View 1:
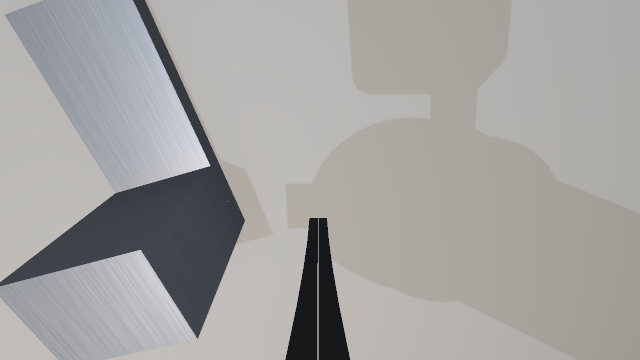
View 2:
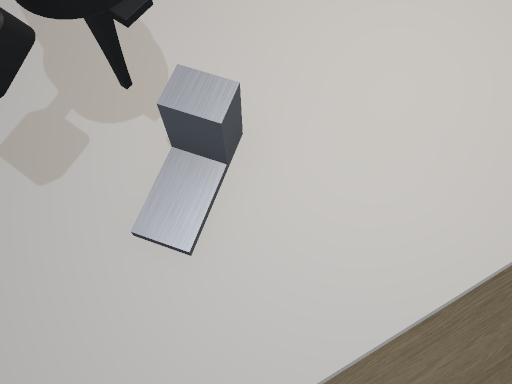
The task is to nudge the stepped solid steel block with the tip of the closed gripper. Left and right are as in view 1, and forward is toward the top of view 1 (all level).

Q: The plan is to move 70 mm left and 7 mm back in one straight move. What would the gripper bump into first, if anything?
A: The stepped solid steel block

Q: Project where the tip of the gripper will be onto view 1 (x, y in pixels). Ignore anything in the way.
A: (124, 241)

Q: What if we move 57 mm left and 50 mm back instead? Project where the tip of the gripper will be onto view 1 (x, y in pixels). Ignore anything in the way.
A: (181, 327)

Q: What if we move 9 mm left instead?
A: (291, 223)
